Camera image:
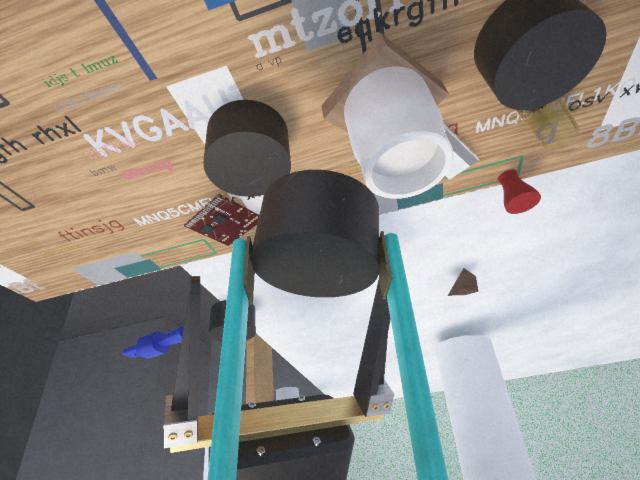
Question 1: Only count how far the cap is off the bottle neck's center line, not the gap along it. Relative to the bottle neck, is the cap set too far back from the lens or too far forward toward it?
Too far forward toward the lens, 15 mm.

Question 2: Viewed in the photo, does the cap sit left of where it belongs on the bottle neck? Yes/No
Yes

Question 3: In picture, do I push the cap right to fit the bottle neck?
Yes

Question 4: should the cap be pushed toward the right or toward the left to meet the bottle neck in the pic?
toward the right

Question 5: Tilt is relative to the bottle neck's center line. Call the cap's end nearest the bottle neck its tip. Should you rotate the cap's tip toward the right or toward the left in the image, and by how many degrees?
Toward the left, 11°

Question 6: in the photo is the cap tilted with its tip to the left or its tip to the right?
right
